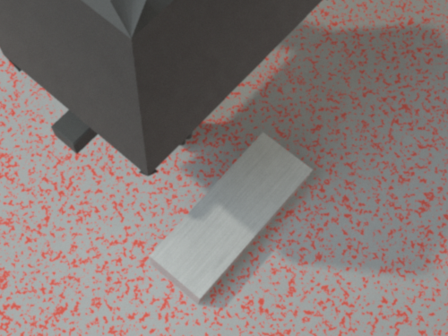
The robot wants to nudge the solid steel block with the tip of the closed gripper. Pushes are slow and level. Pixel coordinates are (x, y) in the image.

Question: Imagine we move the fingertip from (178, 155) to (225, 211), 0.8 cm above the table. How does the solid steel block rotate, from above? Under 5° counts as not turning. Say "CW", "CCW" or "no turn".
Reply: no turn
